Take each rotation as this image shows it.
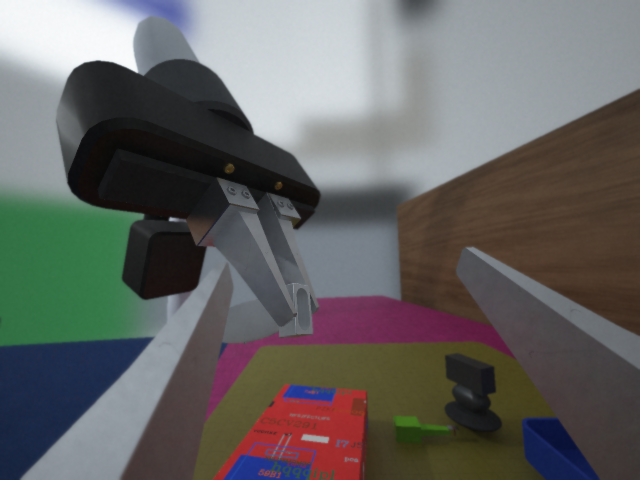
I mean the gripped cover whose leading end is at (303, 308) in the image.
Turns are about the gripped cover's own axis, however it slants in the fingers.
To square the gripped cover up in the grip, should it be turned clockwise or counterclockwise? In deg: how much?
Counterclockwise, 12 deg
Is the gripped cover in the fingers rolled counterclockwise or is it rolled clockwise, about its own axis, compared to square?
Clockwise
